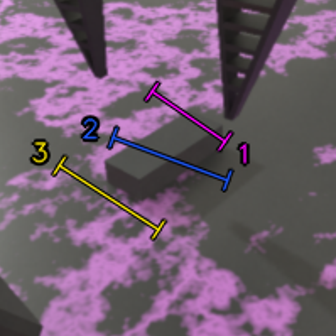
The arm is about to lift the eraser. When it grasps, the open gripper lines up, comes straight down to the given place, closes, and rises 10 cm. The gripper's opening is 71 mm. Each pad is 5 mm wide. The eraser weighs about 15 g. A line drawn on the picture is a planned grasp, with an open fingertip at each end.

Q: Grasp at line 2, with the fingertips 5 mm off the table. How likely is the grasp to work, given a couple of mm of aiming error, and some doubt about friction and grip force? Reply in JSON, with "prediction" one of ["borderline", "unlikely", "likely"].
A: {"prediction": "likely"}
